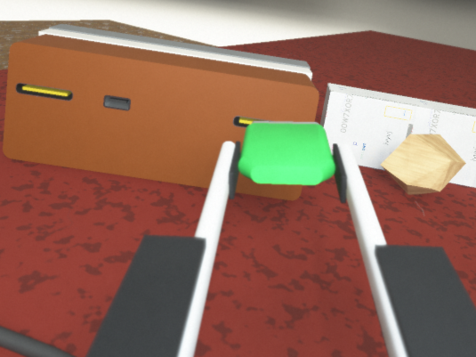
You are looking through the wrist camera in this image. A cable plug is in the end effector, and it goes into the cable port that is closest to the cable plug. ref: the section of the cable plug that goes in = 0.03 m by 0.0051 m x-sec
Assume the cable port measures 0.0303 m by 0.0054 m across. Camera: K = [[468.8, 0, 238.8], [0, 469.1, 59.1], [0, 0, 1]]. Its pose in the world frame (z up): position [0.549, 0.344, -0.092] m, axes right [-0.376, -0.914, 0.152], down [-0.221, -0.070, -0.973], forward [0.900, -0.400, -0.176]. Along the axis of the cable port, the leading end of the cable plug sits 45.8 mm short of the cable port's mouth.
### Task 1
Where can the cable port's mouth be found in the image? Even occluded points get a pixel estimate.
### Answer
(261, 124)
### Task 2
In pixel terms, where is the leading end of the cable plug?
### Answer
(285, 126)
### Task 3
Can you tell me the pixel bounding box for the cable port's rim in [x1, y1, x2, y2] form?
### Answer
[233, 116, 288, 133]
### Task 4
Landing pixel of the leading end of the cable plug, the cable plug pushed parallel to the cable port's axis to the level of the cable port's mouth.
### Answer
(277, 99)
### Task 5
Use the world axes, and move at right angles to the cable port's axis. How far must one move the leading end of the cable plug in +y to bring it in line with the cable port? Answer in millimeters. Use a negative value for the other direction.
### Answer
6.0
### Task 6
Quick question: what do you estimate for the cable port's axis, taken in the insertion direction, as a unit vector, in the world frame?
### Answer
[0.92, -0.39, 0.00]
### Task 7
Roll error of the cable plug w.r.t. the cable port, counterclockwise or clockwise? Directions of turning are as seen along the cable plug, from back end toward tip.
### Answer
Counterclockwise
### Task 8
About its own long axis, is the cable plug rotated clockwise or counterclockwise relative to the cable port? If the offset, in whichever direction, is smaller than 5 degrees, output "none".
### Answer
Counterclockwise
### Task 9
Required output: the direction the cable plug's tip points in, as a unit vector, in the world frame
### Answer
[0.89, -0.45, 0.05]
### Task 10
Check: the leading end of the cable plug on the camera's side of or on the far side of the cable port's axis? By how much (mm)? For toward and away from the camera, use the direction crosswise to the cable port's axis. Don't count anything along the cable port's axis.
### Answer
Camera's side, 12.2 mm
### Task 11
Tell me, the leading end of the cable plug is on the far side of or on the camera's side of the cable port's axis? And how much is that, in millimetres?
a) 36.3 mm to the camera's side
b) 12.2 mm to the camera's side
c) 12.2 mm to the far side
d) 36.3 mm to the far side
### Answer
b
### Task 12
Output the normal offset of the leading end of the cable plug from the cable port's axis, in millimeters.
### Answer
16.5 mm
